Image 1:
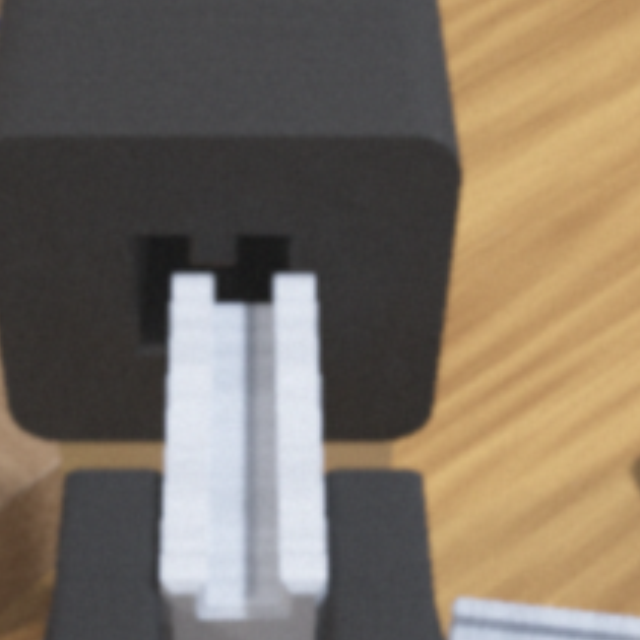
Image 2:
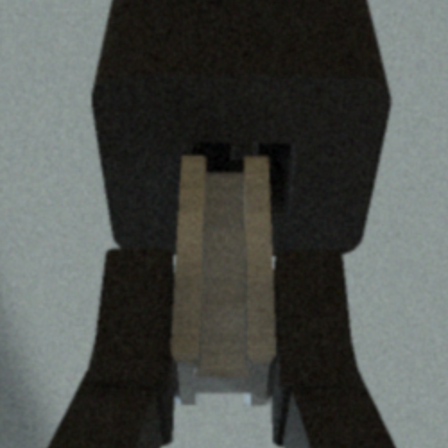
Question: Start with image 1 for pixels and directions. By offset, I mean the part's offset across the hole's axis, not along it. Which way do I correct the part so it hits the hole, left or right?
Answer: left

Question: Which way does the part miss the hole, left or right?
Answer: right

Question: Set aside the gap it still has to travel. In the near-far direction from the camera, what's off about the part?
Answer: It's too far from the camera.

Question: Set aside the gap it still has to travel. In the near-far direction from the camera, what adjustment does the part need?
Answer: Move it nearer the camera.

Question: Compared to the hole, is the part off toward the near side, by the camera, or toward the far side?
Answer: Toward the far side, 1.2 mm.
